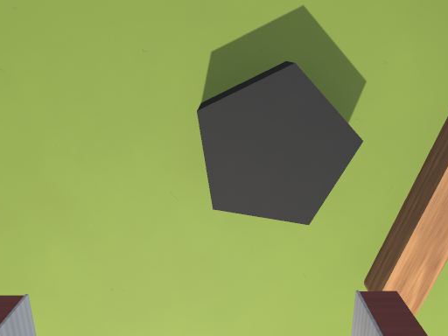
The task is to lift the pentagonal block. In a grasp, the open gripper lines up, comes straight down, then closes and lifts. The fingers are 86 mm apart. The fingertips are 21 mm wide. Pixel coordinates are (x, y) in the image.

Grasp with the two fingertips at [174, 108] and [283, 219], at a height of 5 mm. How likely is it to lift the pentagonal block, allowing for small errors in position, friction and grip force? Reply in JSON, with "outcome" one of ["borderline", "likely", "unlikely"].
{"outcome": "borderline"}
